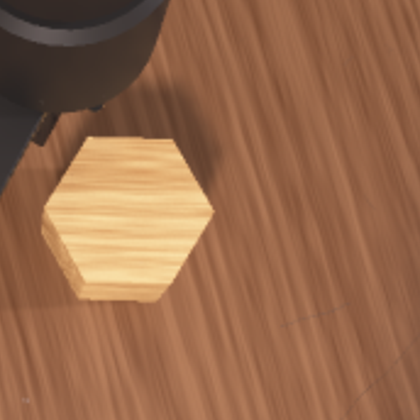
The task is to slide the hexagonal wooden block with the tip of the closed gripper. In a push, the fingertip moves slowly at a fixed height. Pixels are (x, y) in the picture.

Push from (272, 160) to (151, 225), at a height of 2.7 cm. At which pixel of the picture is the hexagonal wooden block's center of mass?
(123, 222)

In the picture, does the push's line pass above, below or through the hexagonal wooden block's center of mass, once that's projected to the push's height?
Below it

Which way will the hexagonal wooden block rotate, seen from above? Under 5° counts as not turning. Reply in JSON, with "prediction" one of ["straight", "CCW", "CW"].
{"prediction": "CW"}
